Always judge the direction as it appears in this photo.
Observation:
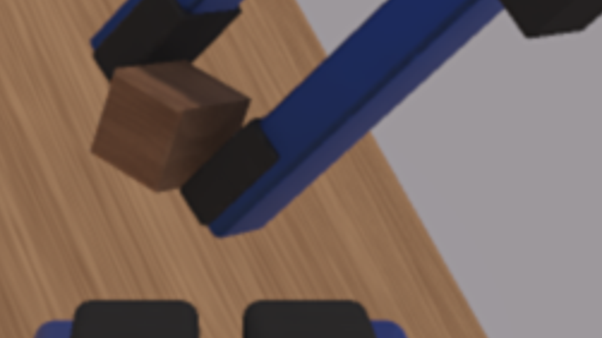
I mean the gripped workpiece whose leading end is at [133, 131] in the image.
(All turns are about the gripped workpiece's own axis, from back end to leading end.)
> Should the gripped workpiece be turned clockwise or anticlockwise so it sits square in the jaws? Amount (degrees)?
27° clockwise
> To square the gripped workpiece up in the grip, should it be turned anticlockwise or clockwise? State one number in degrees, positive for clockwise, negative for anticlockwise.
27
